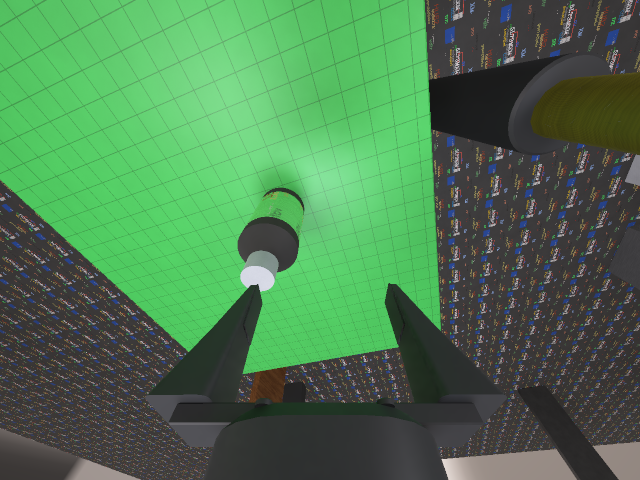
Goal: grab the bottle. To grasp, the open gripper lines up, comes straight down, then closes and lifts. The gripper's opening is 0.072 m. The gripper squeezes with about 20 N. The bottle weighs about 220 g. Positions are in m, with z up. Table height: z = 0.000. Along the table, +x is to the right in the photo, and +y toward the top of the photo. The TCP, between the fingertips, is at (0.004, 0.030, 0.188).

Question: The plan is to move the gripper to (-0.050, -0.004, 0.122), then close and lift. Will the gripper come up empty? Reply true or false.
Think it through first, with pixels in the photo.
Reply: Open fingertips: (222, 266) and (302, 266)
Their height above the table: 0.122 m
Way in: clear.
The fingers overlap it by 0.019 m from their tips.
Width at the pads: 0.027 m
Once gripped, the pads press on it head-on.
Weight: about 220 g
Center of mass: (275, 229), 0.002 m horizontally from the middle of where it's gripped
The pads can hold that.
Answer: false

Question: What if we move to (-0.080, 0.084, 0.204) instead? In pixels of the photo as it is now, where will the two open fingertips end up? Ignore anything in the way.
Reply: (14, 224) and (198, 222)

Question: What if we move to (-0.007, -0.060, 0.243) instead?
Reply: (242, 475) and (366, 476)

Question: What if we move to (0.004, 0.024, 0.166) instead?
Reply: (269, 276) and (376, 275)
